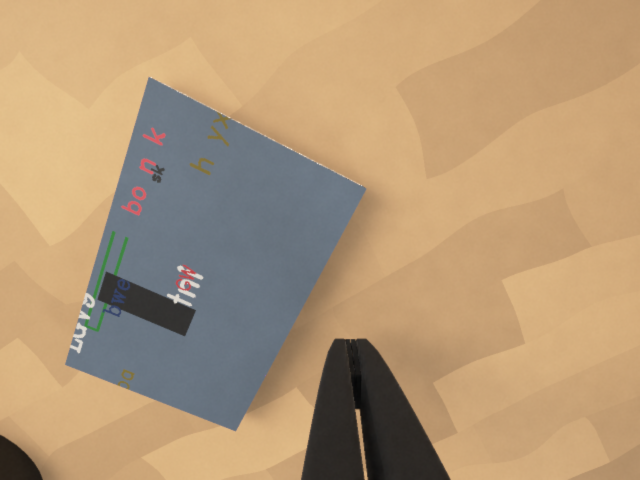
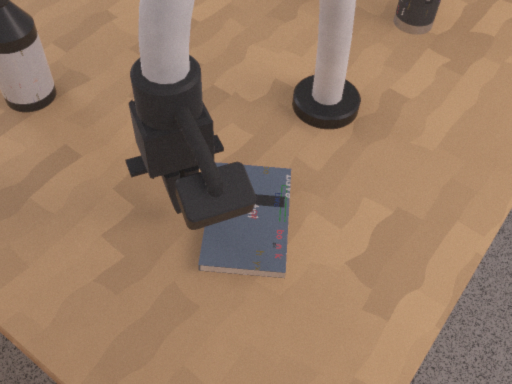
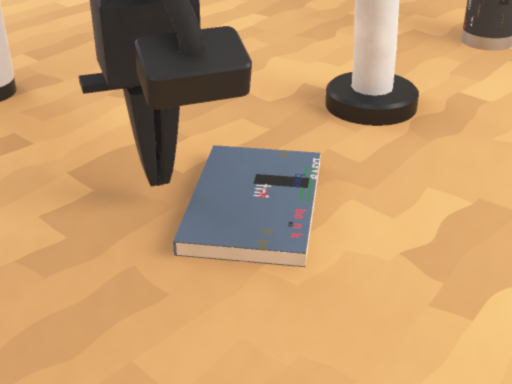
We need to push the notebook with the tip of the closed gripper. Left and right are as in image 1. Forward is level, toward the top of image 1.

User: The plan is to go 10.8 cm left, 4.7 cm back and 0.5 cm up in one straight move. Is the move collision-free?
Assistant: Yes.
